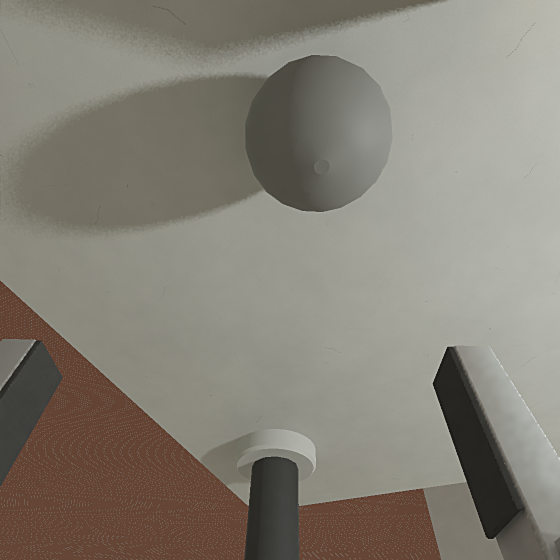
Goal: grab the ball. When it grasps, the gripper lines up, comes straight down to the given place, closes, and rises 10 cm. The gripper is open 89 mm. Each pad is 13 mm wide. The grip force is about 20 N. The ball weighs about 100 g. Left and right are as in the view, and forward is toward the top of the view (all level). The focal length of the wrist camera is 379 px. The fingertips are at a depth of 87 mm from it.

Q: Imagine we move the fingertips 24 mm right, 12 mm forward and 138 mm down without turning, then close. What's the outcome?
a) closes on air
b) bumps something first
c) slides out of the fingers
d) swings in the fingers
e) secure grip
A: e

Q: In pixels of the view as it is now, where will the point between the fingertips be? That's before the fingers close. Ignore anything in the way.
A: (318, 127)

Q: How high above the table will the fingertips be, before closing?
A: 23 mm

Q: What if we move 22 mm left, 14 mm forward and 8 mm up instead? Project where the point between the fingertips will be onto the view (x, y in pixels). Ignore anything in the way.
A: (120, 346)

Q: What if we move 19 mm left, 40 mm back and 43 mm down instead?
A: (211, 339)
